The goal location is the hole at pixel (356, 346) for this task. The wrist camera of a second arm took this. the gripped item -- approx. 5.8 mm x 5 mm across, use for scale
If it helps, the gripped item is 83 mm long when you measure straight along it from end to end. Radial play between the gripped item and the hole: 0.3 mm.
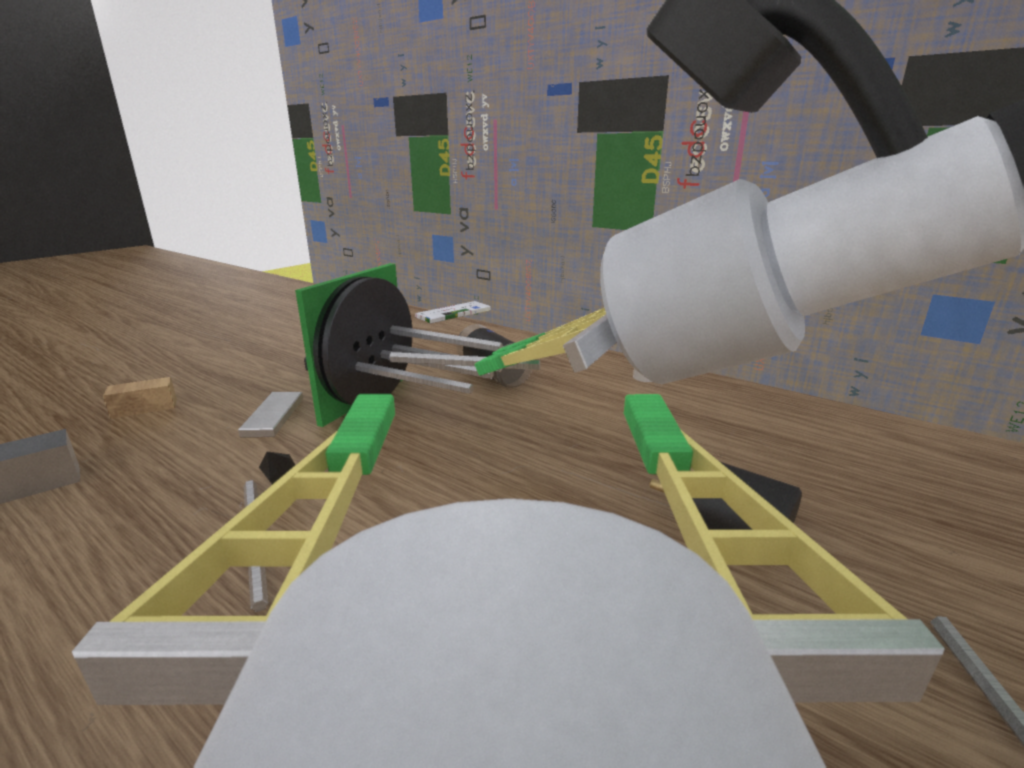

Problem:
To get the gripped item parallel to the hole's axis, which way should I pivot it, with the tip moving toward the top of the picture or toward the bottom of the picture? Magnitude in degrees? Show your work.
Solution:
Tip at (391, 357)
50 mm back along its center line: (478, 361)
If it were straight, that would be at (469, 371)
The difference has a component of 11.6 px toward the top of the picture
At about 1.9 px/mm, that's 11.6 / 1.9 = 6.1 mm
Its back end leans asin(6.1 / 50) = 7° that way, so its tip points toward the bottom of the picture
Answer: Up, 7°

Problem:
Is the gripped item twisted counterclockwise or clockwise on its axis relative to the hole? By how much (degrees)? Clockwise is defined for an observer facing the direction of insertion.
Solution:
Hard to tell from this view: somewhere between 17° clockwise and 19° counterclockwise. A closer look or another angle would help.

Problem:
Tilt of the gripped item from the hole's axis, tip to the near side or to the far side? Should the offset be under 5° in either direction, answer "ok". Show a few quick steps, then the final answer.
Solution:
If it were straight, the gripped item would be seen about 54° from end-on
It's seen about 67° from end-on
Its back end leans 67 - 54 = 13° to the far side, so its tip points to the near side
Answer: Near side

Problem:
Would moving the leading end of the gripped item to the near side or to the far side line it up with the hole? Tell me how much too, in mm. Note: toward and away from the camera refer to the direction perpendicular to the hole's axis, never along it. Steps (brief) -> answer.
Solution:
Tip at (391, 357), hole at (356, 346)
Gap along the axis ≈ 28.6 mm
Pushed straight in, it lands at (351, 349)
Its miss has a component of 5.3 px to the near side
Scale that way ≈ 1.16 px/mm
Offset = 5.3 / 1.16 = 4.6 mm
Answer: Far side, 4.6 mm

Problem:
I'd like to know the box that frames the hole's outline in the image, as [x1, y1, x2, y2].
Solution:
[353, 341, 360, 351]

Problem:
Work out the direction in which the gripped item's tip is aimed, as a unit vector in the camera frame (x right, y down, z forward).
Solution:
[-0.98, -0.06, 0.19]
